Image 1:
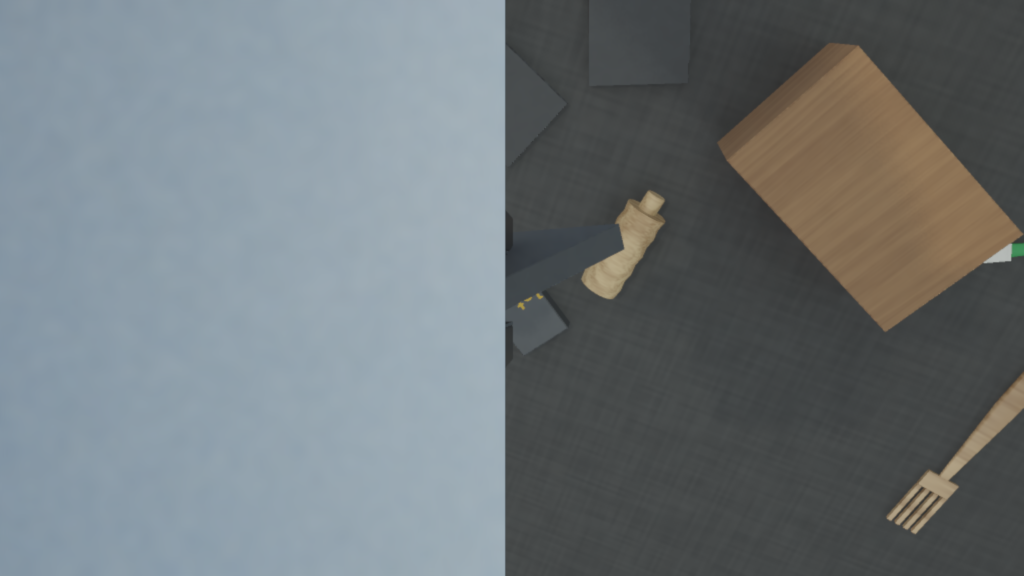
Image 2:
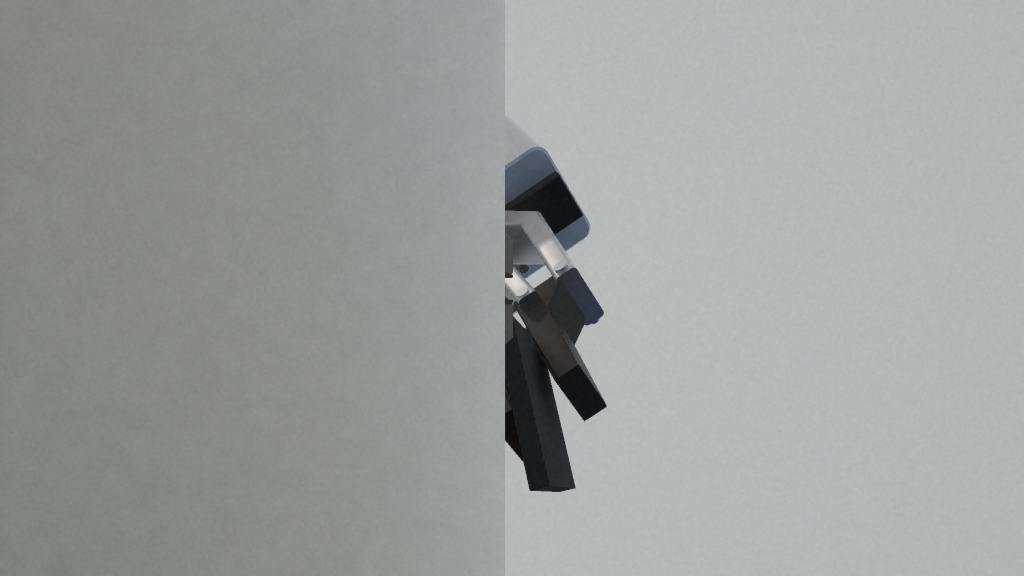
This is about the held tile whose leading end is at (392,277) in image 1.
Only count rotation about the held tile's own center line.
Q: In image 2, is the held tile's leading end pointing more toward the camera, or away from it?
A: toward
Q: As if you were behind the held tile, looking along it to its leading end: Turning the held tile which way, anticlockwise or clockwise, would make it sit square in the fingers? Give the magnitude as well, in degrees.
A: clockwise, 20°
